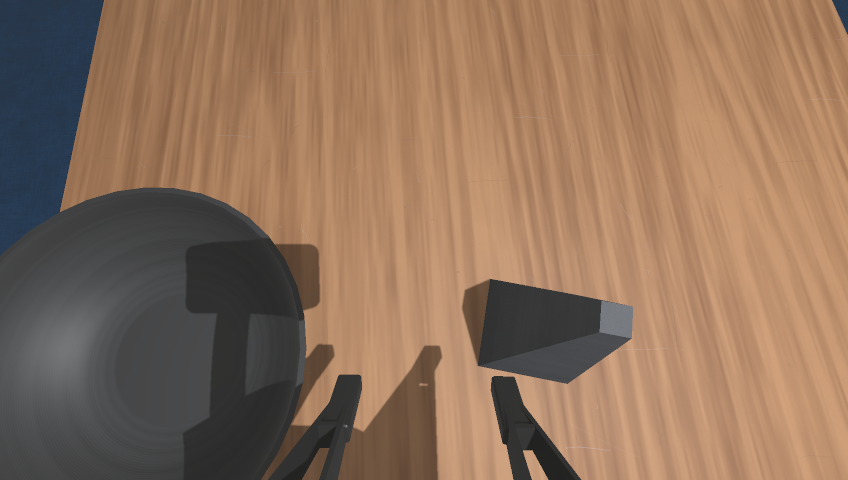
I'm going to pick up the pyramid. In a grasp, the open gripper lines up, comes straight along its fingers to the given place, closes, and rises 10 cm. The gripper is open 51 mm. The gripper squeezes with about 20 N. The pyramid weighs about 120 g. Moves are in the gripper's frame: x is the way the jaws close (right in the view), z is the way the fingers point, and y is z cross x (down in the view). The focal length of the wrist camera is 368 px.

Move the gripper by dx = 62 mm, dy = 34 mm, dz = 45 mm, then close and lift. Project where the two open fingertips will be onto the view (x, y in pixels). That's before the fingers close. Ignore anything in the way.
[493, 376] and [588, 377]

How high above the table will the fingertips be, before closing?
23 mm

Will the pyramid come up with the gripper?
No
